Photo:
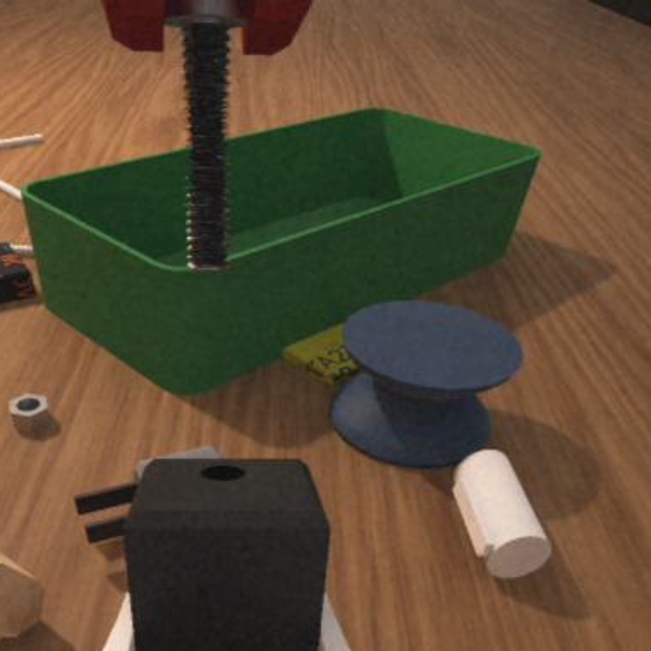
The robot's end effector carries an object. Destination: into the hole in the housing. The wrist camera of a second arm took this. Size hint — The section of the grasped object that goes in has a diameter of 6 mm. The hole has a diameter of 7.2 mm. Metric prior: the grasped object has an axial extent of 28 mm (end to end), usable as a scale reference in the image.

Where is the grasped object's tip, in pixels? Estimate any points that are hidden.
(208, 267)

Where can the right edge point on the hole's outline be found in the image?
(246, 472)

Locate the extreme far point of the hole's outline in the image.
(222, 465)

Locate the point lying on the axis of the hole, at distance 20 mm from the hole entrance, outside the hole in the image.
(222, 330)

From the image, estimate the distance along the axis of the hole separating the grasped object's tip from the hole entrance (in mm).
27.2 mm

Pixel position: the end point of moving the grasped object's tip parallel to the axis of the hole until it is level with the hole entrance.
(211, 461)

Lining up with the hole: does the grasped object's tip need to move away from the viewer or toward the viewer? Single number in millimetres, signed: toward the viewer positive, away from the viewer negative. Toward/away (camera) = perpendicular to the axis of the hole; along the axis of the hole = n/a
5.5

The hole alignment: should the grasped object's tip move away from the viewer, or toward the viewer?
Toward

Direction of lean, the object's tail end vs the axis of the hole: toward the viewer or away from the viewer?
Toward

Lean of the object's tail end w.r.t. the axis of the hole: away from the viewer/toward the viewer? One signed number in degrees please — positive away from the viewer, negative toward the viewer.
-6

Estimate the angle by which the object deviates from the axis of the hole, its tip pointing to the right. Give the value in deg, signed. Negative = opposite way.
0
